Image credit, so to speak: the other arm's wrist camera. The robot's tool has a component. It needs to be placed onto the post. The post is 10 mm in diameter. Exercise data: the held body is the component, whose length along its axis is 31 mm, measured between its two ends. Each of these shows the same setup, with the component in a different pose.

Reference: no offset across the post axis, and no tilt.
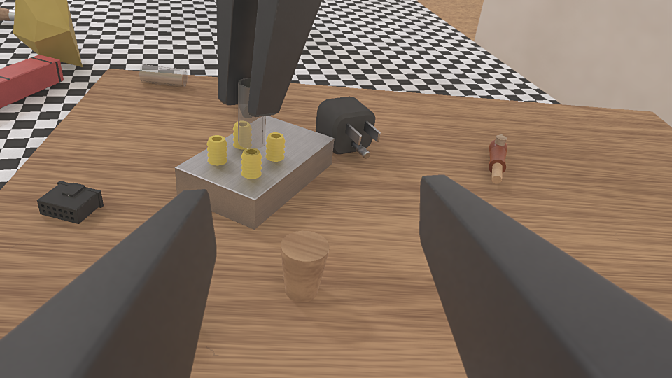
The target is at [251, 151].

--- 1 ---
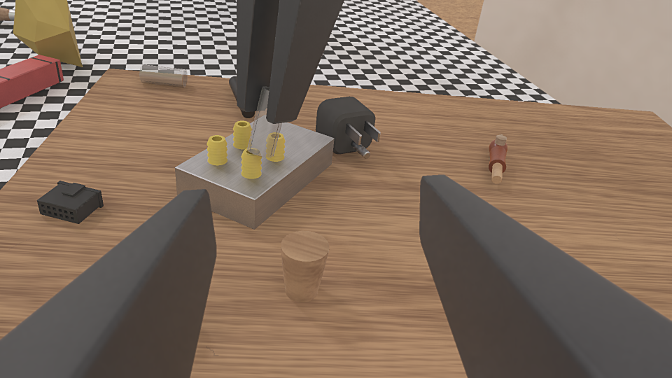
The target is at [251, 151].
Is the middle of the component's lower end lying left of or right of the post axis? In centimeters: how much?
Right, 0.42 cm
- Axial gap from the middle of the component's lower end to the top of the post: 0.20 cm

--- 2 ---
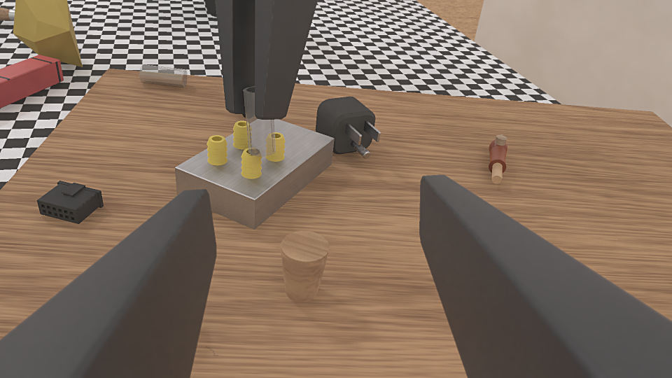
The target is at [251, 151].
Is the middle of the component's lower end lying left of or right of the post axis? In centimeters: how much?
Right, 0.52 cm
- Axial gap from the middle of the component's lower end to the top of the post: 0.13 cm

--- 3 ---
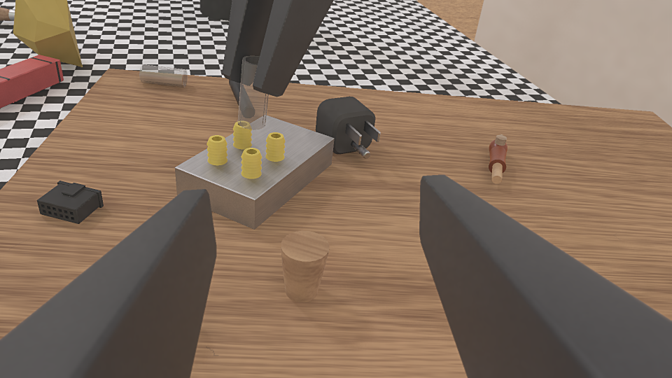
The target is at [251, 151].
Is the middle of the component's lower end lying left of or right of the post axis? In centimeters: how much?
Left, 0.02 cm
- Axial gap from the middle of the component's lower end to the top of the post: 1.59 cm

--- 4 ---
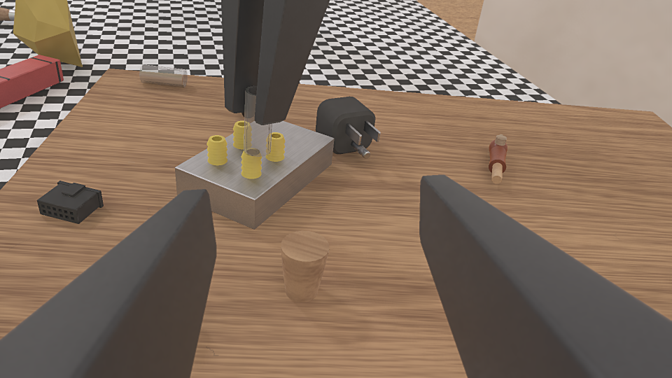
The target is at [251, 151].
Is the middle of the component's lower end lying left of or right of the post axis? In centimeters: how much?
Right, 0.27 cm
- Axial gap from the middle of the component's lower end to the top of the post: 0.18 cm

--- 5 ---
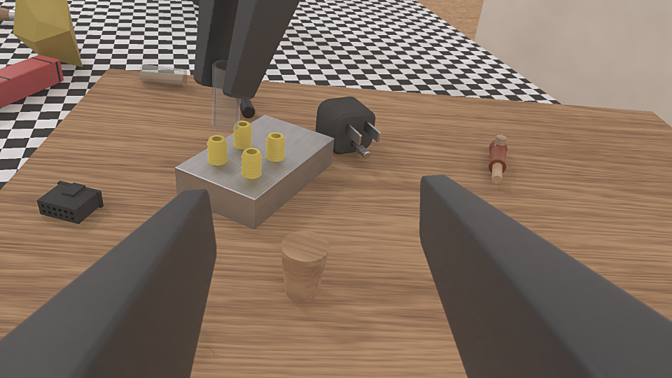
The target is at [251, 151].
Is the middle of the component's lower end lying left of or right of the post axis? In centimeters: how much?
Left, 1.23 cm
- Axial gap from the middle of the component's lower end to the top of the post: 1.04 cm

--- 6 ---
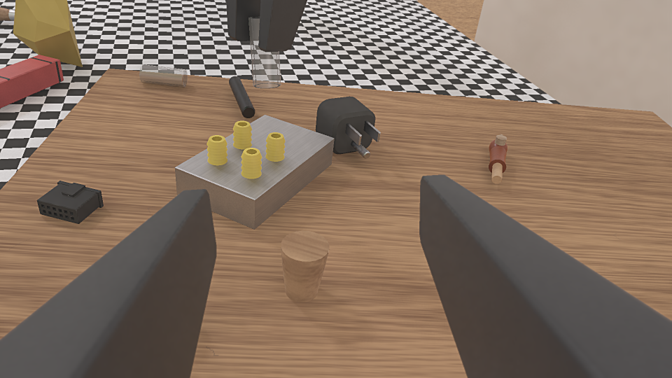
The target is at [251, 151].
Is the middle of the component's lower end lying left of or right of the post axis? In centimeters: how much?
Right, 0.67 cm
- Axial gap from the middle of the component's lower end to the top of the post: 3.10 cm

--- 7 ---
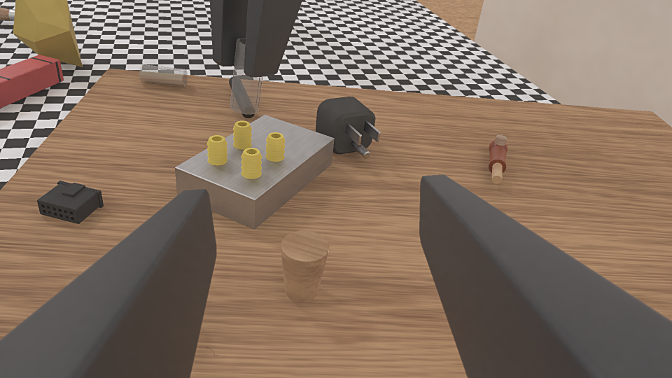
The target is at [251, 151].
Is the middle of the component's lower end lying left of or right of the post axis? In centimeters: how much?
Left, 0.37 cm
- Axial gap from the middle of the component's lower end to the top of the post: 2.41 cm
